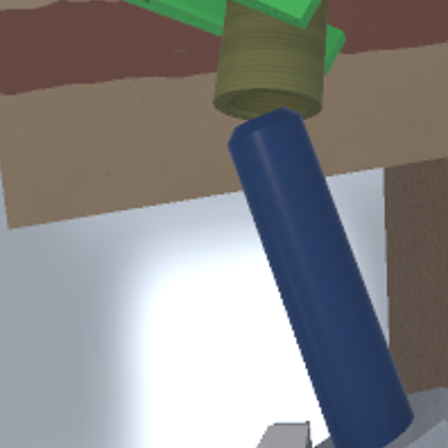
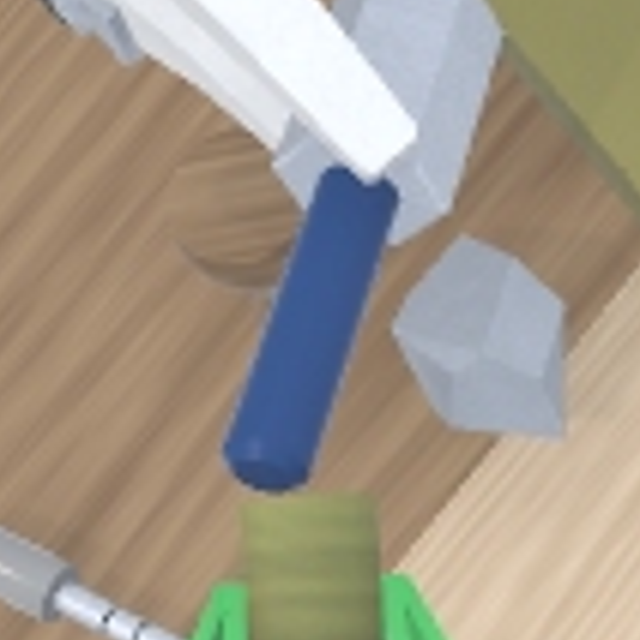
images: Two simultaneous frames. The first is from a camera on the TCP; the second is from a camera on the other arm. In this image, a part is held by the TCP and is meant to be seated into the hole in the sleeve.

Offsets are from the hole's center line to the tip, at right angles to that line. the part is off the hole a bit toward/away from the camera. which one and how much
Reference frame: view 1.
toward, 3.9 mm

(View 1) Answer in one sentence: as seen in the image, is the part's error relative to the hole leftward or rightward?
Its error is leftward.

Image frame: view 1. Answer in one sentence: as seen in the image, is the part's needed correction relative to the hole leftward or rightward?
Its needed correction is rightward.

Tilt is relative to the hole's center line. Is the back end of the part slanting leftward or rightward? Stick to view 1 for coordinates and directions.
It slants rightward.

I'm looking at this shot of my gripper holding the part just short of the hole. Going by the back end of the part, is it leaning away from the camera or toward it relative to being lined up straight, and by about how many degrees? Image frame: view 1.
Away from the camera, 14°
